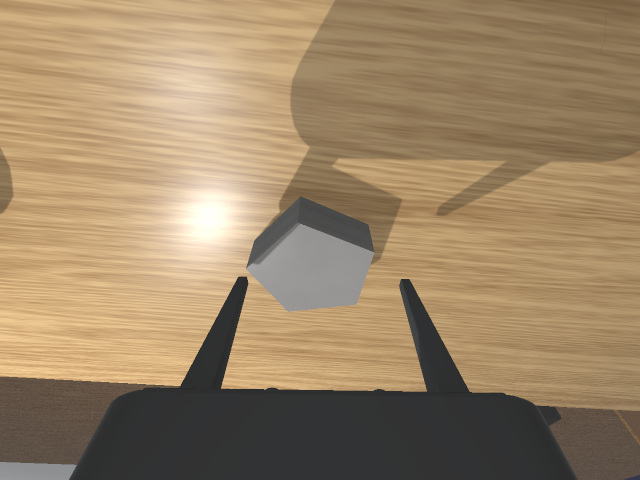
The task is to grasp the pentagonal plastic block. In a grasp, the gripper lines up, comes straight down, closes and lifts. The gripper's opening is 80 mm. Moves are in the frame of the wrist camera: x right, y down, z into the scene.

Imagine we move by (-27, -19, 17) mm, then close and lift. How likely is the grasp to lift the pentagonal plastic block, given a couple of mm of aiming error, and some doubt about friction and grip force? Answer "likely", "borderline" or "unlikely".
unlikely

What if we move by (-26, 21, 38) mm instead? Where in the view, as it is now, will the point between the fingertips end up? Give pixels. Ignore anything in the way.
(284, 304)

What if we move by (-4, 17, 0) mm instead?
(316, 313)

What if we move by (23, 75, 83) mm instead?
(350, 358)

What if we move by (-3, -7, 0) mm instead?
(318, 267)

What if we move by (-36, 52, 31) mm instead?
(267, 355)

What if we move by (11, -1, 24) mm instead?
(341, 272)
